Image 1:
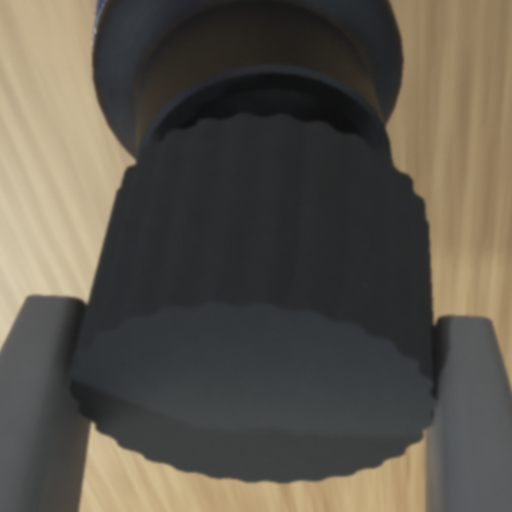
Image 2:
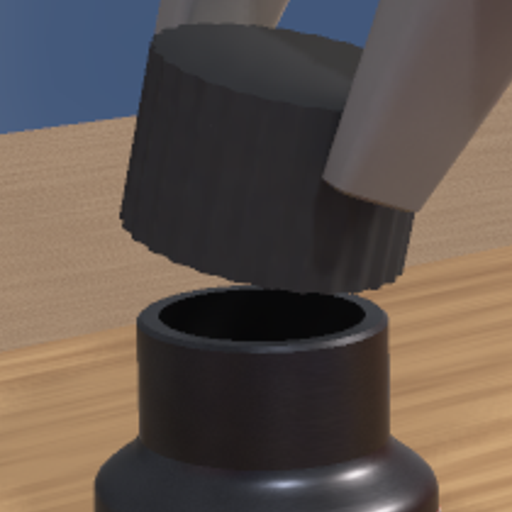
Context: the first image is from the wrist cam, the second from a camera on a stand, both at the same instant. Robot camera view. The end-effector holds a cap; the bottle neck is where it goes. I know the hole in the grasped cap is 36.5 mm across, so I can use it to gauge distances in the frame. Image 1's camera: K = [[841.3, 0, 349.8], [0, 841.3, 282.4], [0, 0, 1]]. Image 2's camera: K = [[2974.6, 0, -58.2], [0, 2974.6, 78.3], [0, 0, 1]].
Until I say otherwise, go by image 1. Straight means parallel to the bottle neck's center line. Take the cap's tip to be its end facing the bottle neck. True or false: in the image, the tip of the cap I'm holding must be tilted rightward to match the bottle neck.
False

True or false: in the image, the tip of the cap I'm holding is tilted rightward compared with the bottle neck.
True

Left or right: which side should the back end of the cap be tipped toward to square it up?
Right

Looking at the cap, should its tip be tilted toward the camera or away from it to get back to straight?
away

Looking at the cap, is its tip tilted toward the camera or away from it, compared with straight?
toward

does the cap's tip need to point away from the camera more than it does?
yes
